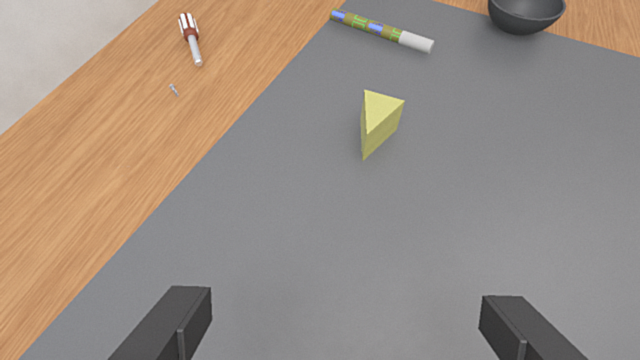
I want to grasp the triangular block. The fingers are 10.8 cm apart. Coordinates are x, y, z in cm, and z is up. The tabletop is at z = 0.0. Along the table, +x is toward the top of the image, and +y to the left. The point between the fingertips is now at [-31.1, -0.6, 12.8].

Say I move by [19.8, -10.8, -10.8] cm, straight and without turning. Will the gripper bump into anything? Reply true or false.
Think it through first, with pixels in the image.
Path of the gripper's tip: [345, 307] to [440, 124]
Height above the table: 12.8 cm to 2.1 cm
After 20.8 cm, a finger hits the triangular block at [367, 134].
Answer: true

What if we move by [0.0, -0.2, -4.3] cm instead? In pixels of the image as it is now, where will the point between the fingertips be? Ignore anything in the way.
[344, 328]

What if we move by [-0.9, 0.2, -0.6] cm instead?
[339, 334]
